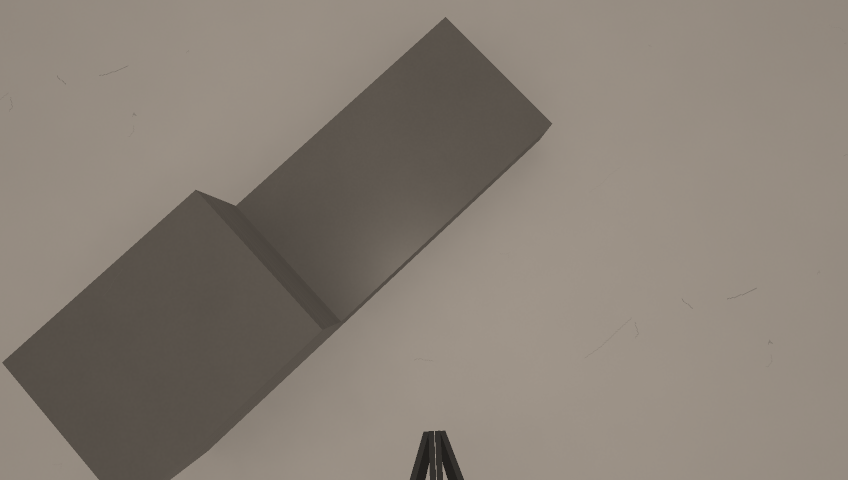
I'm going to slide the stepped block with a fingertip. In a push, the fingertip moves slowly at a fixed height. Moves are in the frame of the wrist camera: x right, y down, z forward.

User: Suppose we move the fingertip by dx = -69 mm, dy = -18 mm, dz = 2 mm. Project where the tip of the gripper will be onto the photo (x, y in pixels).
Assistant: (208, 381)

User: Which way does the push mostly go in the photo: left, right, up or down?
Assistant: left

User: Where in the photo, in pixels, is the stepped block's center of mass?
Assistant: (277, 272)

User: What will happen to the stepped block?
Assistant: It slides, and turns clockwise by about 15° (seen from above).

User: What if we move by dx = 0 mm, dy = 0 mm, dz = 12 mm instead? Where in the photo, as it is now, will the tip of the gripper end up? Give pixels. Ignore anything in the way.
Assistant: (434, 427)

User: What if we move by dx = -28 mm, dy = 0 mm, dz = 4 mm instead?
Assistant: (342, 439)

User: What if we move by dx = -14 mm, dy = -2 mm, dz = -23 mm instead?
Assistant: (380, 478)

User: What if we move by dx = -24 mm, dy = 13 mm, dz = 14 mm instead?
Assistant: (362, 463)
